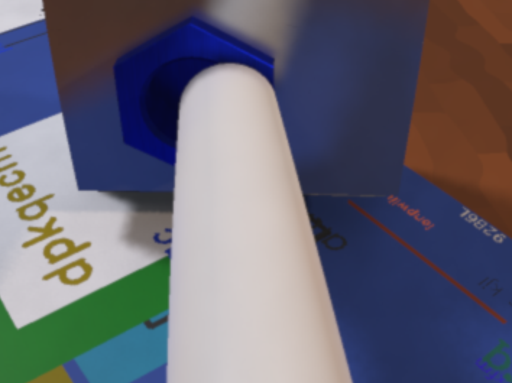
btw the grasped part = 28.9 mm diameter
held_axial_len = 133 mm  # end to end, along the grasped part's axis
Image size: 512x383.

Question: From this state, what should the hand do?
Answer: Swing the grasped part's rear end 5° left and 9° away from the camera, pivoting on its tip. Shift the grasped part 10 mm left and 4 mm away from the camera. Then push it straight in.
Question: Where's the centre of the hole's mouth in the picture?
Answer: [194, 106]
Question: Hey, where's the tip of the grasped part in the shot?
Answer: [228, 109]
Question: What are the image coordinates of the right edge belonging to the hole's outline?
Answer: [244, 115]
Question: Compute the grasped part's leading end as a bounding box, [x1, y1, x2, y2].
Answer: [180, 63, 276, 152]
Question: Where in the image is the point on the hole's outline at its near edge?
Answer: [201, 62]
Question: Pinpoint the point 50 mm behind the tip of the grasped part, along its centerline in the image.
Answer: [237, 195]
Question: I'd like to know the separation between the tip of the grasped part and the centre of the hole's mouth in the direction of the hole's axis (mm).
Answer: 4 mm
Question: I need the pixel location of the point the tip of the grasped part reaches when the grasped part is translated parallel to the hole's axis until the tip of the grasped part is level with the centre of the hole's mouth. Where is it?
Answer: [229, 102]
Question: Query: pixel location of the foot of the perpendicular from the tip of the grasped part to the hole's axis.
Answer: [192, 113]
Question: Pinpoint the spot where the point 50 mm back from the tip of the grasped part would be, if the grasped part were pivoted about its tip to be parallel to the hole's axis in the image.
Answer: [213, 218]
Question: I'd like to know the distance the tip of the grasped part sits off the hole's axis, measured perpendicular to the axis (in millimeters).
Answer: 11 mm
